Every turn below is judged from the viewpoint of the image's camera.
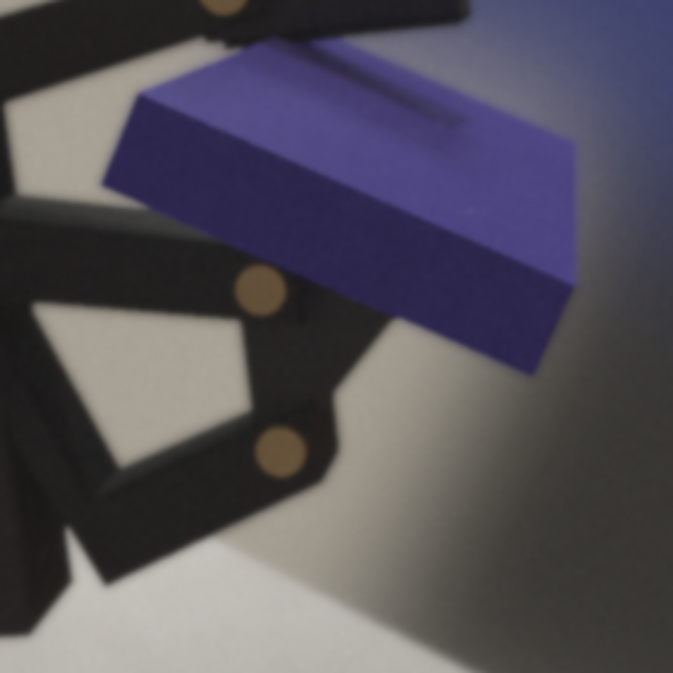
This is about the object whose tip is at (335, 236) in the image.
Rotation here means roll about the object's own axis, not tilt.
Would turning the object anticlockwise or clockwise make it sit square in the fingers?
anticlockwise

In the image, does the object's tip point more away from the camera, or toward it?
toward

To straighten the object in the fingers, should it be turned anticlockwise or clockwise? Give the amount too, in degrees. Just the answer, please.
anticlockwise, 29.7°
